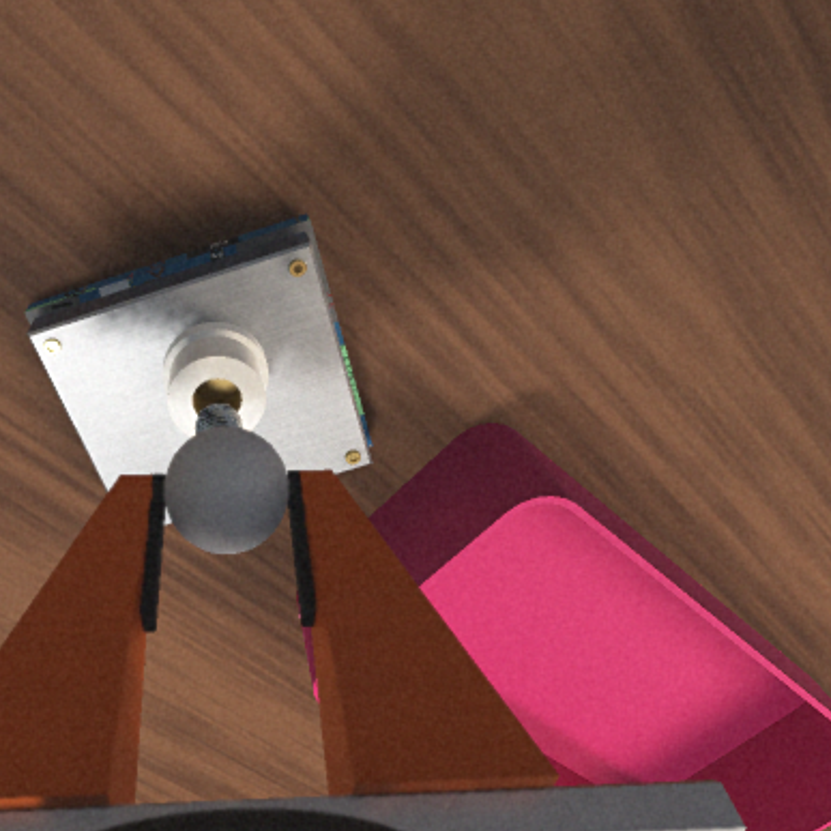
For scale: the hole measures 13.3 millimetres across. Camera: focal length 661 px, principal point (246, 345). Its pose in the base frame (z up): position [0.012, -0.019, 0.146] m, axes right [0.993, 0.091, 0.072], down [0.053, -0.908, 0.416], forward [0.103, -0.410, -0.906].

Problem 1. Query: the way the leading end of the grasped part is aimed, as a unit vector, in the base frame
[-0.03, -0.02, -1.00]
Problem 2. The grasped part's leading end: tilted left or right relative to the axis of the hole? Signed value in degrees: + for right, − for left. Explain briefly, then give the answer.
Leading end at (218, 423)
30 mm back along its center line: (227, 496)
If it were straight, that would be at (222, 499)
The difference has a component of 5.1 px right
At about 4.84 px/mm, that's 5.1 / 4.84 = 1.1 mm
Its tail end leans asin(1.1 / 30) = 2° that way, so its leading end points left
Answer: -2
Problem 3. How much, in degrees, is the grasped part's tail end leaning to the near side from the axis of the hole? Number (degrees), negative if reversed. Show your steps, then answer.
Leading end at (218, 423)
30 mm back along its center line: (227, 496)
If it were straight, that would be at (222, 499)
The difference has a component of 2.3 px to the near side
At about 3.92 px/mm, that's 2.3 / 3.92 = 0.6 mm
Its tail end leans asin(0.6 / 30) = 1° that way, so its leading end points to the far side
Answer: 1
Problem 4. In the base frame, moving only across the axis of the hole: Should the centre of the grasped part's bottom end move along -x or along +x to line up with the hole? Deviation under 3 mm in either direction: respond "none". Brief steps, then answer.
Move right ≈ 0.1 mm, along [0.99, 0.13, 0.00]
Move to the far side ≈ -0.2 mm, along [0.13, -0.99, 0.00]
x: 0.1 × 0.99 + -0.2 × 0.13 = 0.1 mm
Answer: none
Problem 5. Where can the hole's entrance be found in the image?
(217, 400)
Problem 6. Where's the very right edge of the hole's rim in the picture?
(242, 399)
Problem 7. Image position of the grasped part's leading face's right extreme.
(241, 421)
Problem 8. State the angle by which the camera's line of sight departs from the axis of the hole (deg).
29
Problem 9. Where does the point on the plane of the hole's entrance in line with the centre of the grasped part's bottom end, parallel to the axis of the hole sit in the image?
(216, 401)
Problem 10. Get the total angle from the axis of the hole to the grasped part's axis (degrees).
2
